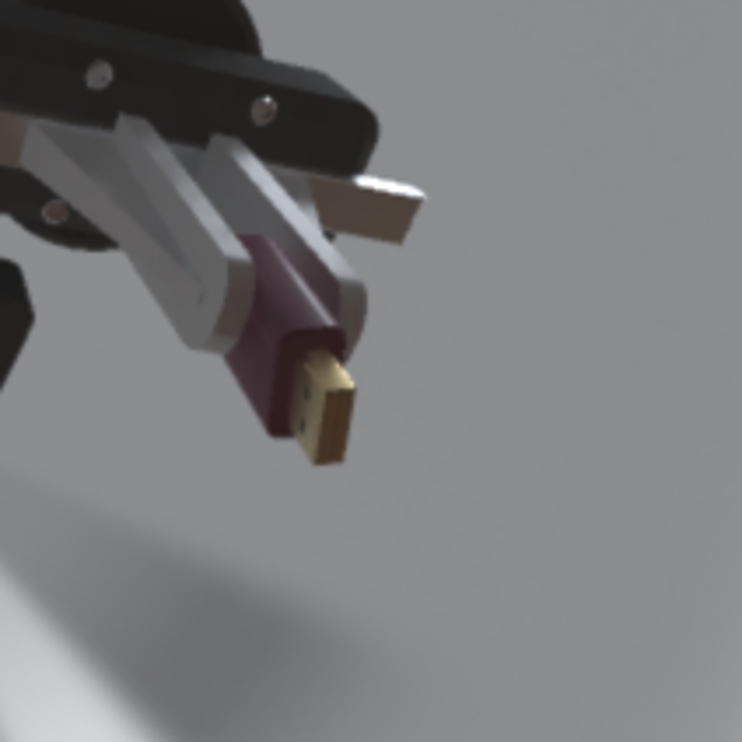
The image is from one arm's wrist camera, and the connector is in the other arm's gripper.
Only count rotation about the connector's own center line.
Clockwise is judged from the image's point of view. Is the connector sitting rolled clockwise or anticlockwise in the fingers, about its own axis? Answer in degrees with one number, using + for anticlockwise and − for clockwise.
+18
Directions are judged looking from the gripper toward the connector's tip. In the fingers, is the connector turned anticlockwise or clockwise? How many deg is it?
18° clockwise
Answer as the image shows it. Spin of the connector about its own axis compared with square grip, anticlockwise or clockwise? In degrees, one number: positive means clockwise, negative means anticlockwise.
-18
